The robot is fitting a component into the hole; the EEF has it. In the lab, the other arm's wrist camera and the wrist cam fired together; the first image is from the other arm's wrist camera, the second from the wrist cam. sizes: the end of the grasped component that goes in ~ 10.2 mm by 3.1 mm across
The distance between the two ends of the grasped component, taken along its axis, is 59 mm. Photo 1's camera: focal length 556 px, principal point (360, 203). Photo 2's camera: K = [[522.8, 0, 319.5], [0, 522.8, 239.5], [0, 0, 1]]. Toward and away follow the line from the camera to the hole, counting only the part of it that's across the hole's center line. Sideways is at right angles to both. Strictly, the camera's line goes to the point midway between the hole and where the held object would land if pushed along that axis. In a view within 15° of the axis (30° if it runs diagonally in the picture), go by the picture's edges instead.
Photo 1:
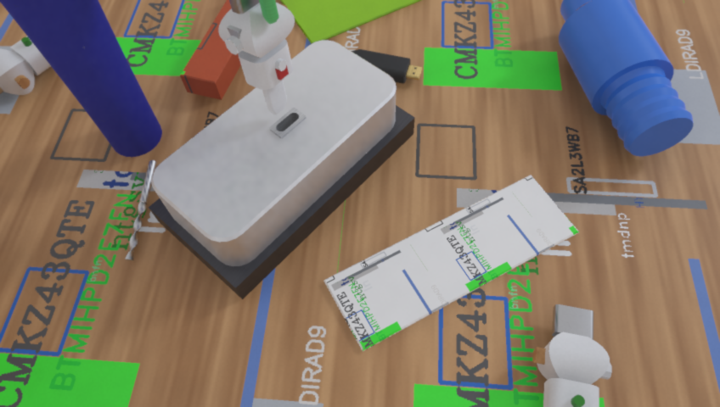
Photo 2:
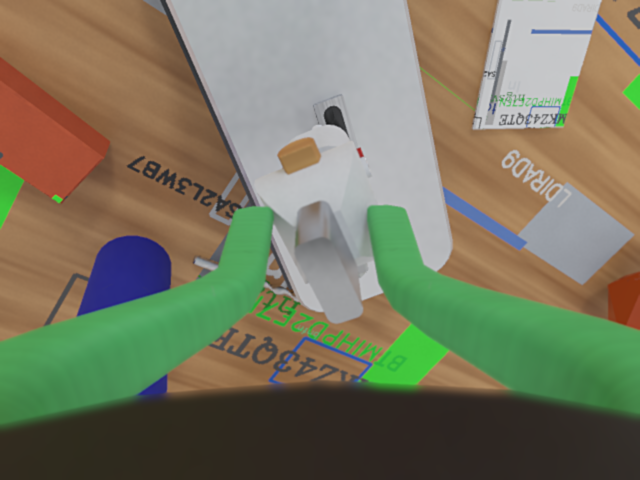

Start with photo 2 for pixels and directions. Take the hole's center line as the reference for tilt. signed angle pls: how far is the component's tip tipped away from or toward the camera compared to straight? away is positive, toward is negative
+7°

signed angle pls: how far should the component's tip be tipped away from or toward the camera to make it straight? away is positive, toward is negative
-7°

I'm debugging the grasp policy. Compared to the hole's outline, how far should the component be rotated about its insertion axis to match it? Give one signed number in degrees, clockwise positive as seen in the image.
5°

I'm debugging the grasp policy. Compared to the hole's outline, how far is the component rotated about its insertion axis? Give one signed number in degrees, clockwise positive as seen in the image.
-5°

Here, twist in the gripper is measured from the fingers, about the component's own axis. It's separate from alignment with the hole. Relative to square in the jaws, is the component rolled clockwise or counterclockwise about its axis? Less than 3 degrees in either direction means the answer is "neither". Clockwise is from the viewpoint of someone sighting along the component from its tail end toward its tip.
Counterclockwise

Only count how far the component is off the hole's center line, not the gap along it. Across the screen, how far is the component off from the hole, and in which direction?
4.0 mm to the left

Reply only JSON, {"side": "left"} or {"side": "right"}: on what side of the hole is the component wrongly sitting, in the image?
{"side": "left"}

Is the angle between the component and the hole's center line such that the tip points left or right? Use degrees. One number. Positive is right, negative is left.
8
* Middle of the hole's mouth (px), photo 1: (287, 121)
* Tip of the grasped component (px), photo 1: (279, 110)
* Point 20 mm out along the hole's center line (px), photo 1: (280, 89)
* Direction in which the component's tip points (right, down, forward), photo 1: [0.10, 0.65, 0.76]
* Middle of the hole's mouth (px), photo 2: (336, 128)
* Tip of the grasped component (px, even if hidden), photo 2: (324, 139)
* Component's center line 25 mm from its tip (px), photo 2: (325, 182)
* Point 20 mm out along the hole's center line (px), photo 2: (357, 160)
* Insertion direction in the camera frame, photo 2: [-0.19, -0.52, 0.83]
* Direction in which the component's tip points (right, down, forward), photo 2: [-0.01, -0.50, 0.87]
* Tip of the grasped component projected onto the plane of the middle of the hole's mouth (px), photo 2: (320, 133)
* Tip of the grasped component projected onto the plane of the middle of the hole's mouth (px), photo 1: (280, 116)
